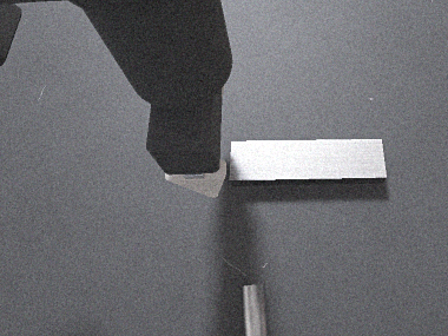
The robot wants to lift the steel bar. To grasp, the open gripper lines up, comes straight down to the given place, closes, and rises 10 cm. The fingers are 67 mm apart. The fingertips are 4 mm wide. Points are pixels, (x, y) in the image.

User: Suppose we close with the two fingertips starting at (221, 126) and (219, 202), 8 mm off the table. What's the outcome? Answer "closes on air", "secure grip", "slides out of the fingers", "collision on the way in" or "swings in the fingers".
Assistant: closes on air
